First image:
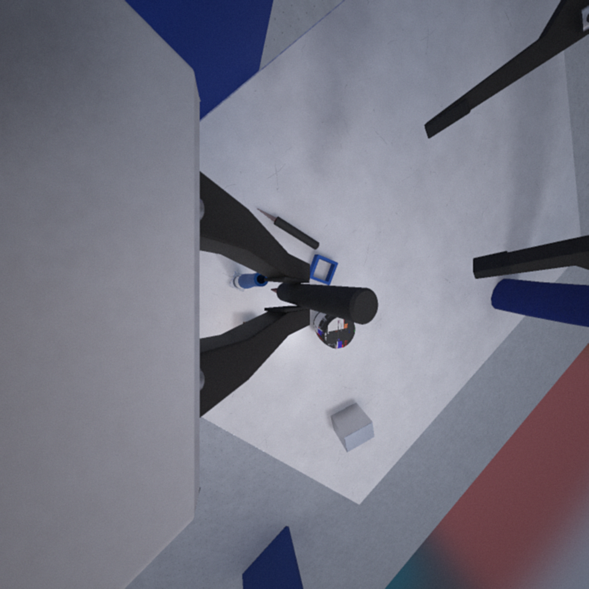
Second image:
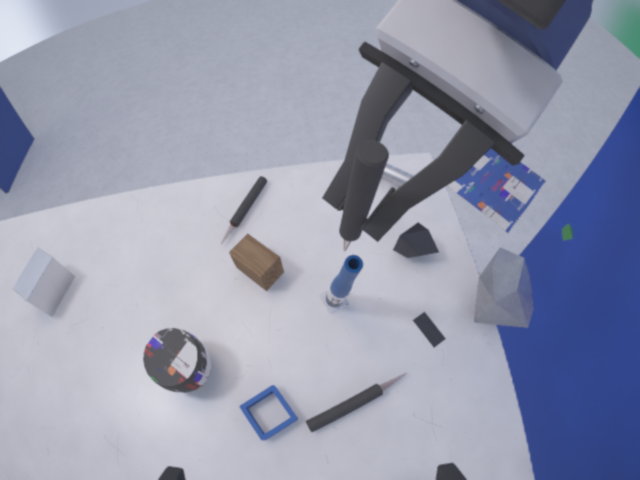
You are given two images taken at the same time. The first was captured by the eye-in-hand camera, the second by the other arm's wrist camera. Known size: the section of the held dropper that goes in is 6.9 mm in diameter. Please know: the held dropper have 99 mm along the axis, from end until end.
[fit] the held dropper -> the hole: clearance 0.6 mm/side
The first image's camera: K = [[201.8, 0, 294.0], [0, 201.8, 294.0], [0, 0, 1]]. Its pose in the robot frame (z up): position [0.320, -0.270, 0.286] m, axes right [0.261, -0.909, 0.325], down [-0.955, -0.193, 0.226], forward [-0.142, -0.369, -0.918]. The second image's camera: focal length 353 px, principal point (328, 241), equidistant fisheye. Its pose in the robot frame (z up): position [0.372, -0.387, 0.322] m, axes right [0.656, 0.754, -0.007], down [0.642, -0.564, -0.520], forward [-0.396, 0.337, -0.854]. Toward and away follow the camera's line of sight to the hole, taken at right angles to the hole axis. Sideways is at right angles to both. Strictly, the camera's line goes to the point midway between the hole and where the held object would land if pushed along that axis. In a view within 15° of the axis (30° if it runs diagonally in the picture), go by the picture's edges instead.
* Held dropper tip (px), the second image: (344, 250)
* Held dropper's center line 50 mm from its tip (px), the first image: (299, 294)
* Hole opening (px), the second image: (353, 263)
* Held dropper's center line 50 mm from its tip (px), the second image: (355, 213)
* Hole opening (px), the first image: (261, 279)
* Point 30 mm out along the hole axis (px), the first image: (272, 277)
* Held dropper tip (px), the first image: (271, 289)
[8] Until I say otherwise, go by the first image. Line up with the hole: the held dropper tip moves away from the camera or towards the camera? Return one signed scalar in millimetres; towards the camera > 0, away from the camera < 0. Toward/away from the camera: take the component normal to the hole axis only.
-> 3
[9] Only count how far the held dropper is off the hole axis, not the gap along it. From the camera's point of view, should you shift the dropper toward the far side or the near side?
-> The near side
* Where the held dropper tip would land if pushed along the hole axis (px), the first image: (264, 289)
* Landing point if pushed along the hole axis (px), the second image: (340, 259)
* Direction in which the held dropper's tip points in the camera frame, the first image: [-0.41, -0.08, 0.91]
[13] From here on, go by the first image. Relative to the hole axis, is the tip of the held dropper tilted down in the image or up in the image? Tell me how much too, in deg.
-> Up, 2.5°
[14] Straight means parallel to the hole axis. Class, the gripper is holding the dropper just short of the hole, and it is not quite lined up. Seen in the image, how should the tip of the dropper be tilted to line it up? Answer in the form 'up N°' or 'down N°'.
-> down 2.5°
